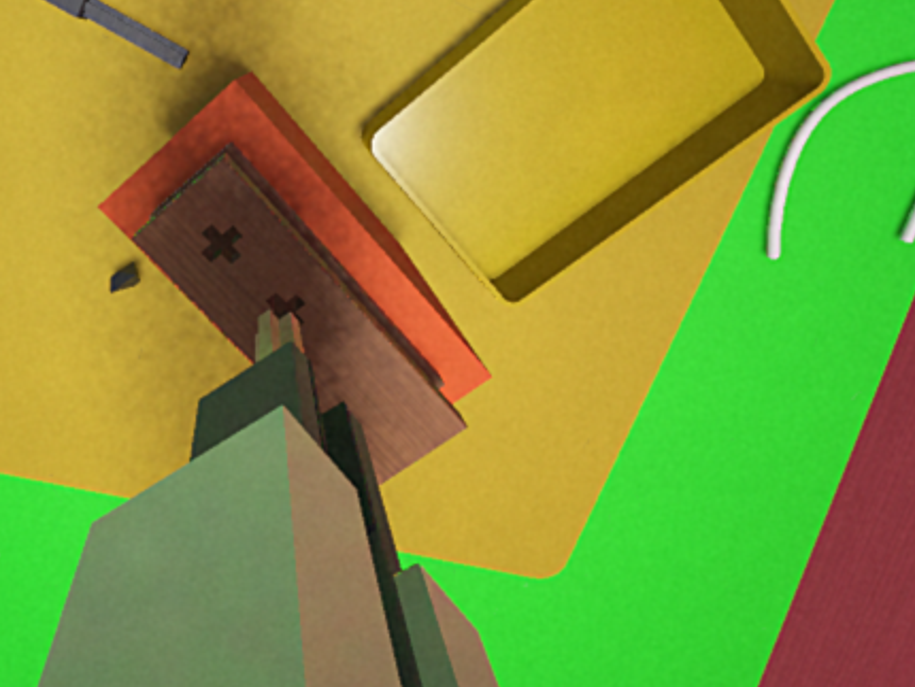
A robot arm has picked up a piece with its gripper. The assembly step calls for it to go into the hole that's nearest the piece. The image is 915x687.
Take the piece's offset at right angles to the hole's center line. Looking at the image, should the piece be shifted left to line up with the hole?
No
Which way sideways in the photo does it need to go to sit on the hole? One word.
right
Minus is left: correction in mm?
2.1 mm
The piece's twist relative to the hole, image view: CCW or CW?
CW
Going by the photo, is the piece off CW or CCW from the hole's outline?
It's off 5° CW.
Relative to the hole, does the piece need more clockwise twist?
No.
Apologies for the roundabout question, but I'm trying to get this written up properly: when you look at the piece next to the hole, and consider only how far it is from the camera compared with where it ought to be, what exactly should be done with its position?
Move it closer to the camera
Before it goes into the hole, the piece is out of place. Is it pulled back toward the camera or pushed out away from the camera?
Pushed out
